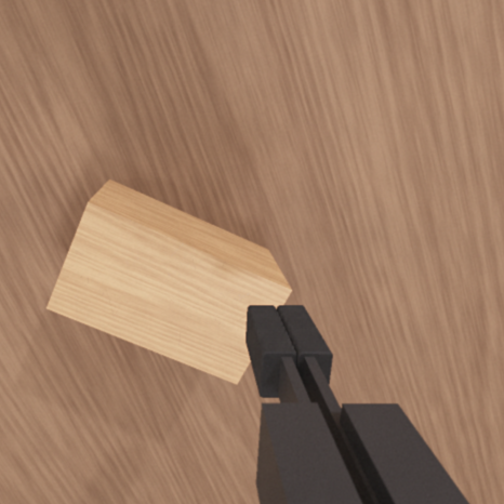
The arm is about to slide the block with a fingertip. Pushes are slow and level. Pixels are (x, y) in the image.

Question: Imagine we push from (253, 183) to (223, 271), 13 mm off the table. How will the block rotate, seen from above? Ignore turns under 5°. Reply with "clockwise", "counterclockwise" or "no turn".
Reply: clockwise
